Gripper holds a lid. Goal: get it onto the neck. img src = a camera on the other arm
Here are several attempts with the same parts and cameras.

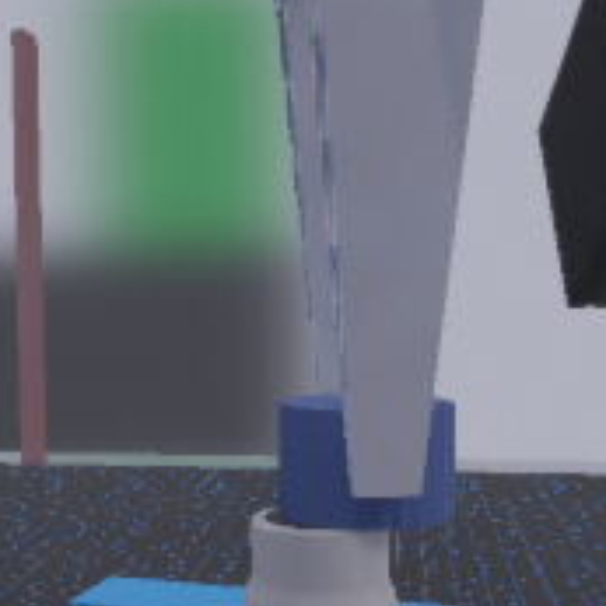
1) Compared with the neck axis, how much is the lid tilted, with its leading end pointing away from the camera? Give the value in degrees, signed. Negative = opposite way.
0

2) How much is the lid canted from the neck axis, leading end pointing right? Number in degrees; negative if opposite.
0
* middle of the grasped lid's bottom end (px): (365, 511)
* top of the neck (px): (319, 517)

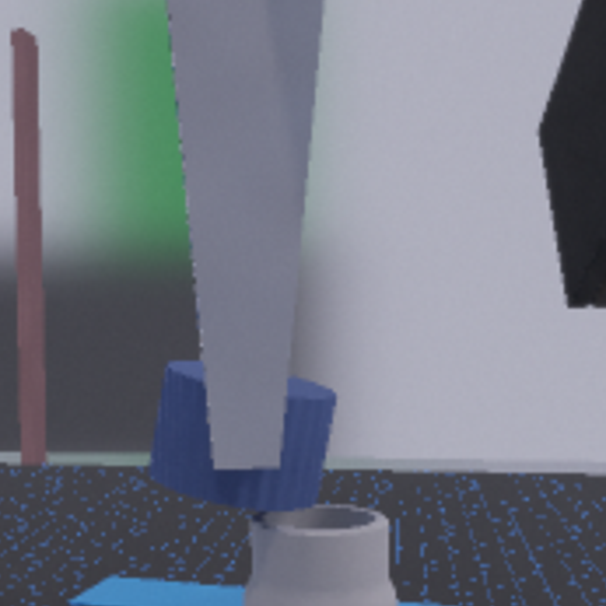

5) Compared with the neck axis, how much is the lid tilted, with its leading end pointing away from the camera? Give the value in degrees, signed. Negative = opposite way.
+3

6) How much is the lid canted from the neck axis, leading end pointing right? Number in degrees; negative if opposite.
-11
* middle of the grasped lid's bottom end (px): (232, 484)
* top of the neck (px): (319, 517)

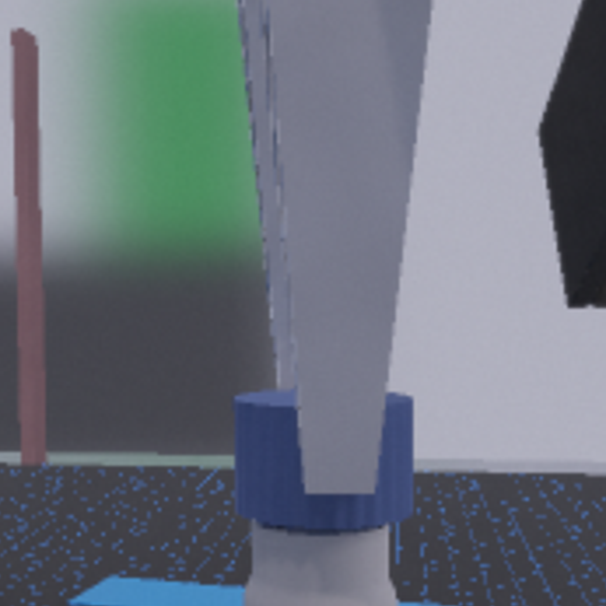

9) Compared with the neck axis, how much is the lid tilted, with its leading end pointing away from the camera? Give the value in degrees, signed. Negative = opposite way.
0

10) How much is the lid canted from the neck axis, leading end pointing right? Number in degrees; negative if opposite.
0
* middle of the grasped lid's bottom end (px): (323, 509)
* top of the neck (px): (319, 517)

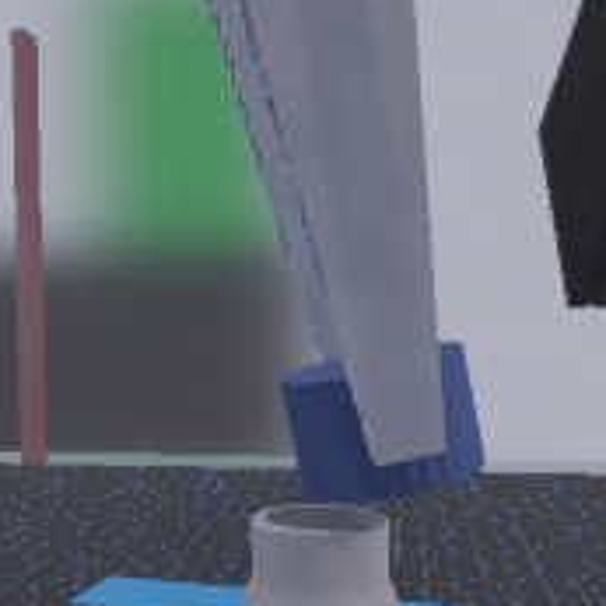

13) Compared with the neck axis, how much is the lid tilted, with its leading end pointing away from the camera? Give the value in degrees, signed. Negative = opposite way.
+4

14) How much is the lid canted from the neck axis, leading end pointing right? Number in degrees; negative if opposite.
+11
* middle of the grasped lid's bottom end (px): (392, 474)
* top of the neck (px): (319, 517)

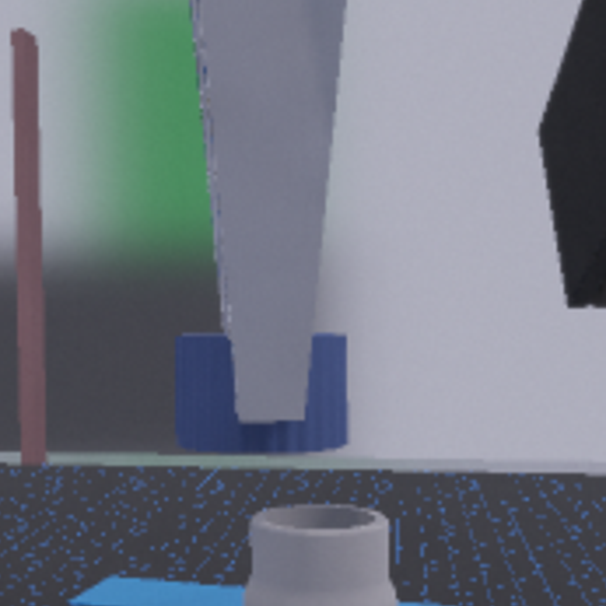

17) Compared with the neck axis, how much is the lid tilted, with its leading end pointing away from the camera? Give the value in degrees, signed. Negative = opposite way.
-2

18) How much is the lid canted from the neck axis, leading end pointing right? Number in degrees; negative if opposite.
0
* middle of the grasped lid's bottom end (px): (261, 443)
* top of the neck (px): (319, 517)

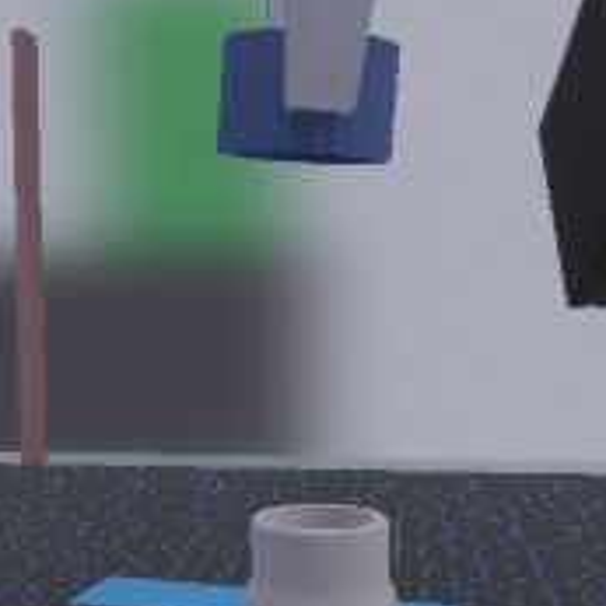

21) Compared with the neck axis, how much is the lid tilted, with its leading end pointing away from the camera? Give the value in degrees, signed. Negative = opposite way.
+3

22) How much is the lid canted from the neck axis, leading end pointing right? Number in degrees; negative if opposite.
-5
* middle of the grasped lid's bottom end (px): (303, 157)
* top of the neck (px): (319, 517)

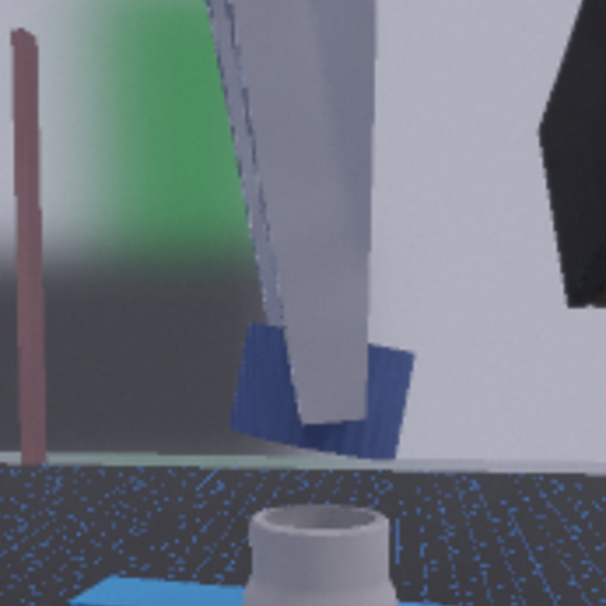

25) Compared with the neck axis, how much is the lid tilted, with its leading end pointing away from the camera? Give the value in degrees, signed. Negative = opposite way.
-3

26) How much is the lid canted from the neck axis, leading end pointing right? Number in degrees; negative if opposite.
-11
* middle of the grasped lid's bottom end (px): (311, 442)
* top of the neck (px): (319, 517)

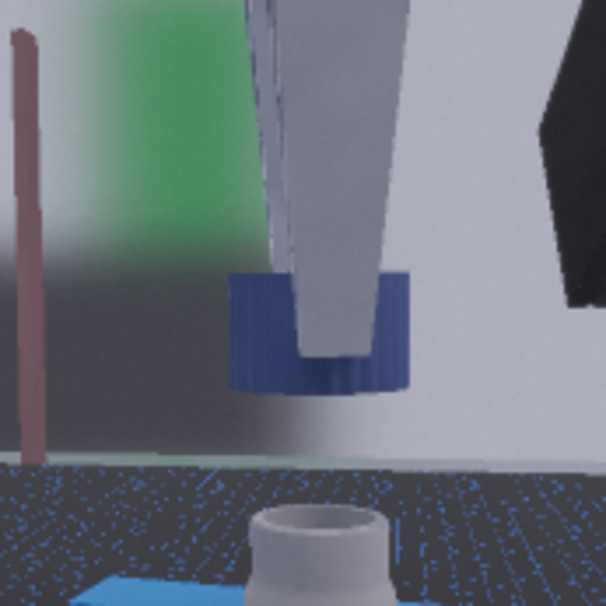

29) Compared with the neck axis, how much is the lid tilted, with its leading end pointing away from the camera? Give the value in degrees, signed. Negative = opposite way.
0

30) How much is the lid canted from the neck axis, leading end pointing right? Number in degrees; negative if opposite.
0
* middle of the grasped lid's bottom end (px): (318, 387)
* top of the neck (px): (319, 517)
